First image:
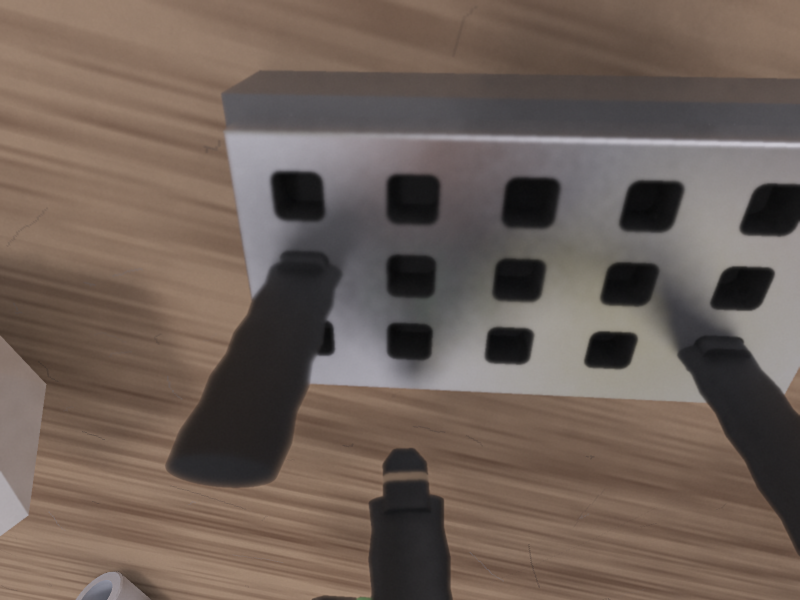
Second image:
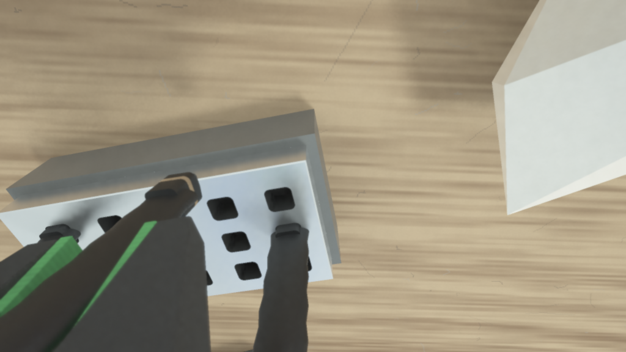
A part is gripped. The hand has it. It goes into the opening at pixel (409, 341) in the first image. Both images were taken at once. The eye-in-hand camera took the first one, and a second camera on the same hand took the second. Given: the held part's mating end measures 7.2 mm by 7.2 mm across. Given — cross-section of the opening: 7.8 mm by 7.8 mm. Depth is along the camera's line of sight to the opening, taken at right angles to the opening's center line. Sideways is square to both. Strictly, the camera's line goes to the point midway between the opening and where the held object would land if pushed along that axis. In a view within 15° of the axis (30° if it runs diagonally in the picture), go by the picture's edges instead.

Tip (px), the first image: (403, 455)
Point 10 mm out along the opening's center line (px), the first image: (406, 380)
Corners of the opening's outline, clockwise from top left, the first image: (386, 321), (433, 323), (431, 360), (386, 358)
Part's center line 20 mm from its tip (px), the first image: (410, 578)
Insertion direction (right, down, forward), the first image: [0.07, -0.54, 0.84]
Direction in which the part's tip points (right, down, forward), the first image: [-0.03, -0.65, 0.76]
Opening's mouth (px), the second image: (222, 209)
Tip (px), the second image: (190, 182)
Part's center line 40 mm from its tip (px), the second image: (44, 317)
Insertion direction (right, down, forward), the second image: [0.00, -0.51, 0.86]
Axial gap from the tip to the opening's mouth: 11 mm
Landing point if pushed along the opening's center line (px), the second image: (203, 160)
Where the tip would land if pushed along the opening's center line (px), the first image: (407, 410)
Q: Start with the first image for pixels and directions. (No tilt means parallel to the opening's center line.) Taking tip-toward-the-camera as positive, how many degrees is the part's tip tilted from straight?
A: 8 degrees
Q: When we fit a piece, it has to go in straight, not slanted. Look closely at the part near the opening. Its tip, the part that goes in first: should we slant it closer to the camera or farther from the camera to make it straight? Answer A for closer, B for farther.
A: B
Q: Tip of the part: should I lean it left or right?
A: Right.
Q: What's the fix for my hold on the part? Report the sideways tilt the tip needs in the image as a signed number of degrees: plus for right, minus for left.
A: 6°
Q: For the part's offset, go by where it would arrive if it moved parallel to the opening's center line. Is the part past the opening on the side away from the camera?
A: Yes
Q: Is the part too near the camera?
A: No
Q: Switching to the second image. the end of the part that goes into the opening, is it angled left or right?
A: right
